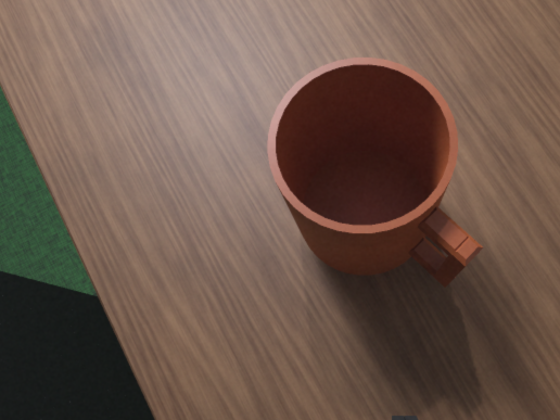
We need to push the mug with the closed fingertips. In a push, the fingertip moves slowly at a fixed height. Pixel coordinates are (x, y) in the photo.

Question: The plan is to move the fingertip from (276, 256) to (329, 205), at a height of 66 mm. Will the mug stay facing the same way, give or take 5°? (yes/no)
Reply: yes
